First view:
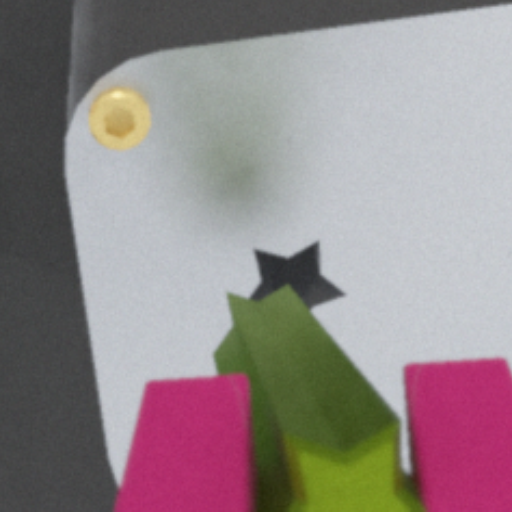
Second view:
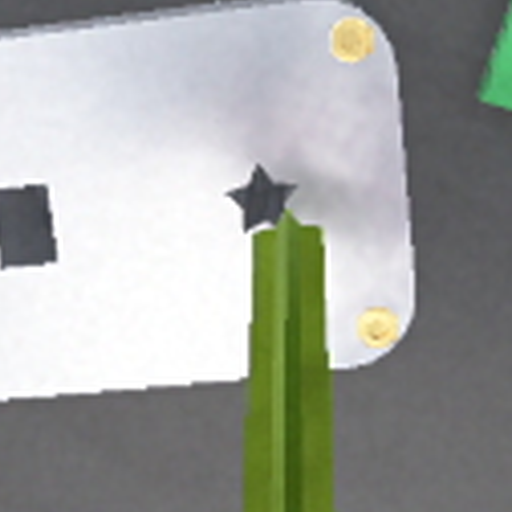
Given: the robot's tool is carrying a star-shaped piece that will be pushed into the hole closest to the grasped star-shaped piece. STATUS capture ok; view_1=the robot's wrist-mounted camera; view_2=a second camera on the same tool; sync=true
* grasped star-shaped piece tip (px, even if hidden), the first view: (261, 331)
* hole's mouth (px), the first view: (291, 286)
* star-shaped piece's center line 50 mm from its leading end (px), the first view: (303, 416)
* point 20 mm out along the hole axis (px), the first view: (314, 398)
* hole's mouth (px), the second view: (262, 200)
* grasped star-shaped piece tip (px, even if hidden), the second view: (288, 236)
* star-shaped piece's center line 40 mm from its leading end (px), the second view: (288, 472)
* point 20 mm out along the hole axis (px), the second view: (255, 233)
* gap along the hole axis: 12.3 mm
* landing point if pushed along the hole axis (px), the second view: (290, 216)
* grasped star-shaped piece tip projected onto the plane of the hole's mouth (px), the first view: (250, 266)
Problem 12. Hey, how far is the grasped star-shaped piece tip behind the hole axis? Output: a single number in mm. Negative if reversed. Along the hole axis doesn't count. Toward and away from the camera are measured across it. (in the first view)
-2.6
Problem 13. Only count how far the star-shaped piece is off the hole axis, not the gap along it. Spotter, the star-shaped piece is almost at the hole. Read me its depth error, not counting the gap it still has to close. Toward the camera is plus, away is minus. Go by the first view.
+2.6 mm
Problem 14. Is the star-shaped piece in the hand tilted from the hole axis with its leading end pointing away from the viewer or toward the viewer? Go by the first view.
away
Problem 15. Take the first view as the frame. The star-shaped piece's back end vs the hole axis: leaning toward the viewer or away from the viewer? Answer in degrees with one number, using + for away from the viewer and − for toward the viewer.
-22
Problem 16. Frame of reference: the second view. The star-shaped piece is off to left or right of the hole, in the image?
Right
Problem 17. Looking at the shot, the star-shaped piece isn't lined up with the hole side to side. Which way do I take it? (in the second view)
Left
